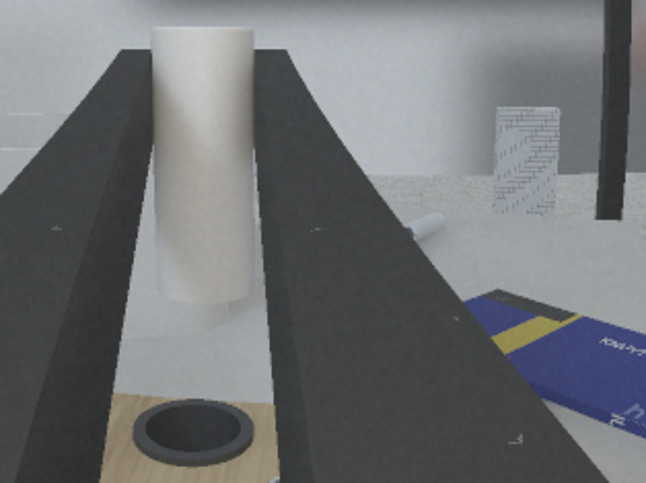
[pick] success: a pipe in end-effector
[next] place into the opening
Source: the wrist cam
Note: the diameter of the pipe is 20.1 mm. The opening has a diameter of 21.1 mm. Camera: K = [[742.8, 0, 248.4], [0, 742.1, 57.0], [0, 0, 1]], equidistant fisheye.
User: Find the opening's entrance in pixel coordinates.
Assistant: (193, 427)
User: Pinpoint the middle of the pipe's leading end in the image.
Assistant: (206, 286)
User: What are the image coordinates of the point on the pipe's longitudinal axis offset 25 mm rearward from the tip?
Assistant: (204, 168)
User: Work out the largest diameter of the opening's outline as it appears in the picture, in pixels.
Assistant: 95
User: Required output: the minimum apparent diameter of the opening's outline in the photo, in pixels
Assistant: 47
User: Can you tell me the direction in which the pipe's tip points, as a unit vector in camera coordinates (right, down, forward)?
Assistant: [0.00, 1.00, 0.04]
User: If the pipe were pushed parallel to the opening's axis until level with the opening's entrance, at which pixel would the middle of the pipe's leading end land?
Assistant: (209, 427)
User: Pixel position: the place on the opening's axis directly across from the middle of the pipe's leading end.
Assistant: (189, 286)
